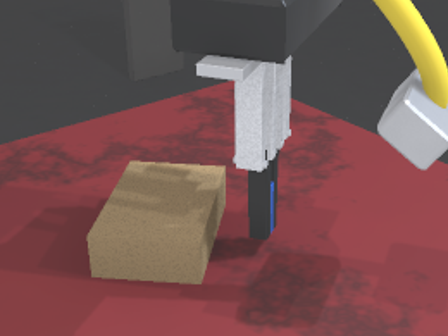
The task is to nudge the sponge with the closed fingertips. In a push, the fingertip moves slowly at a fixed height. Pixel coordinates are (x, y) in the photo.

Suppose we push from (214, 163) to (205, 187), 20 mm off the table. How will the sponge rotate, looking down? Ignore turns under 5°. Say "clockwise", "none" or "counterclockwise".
clockwise
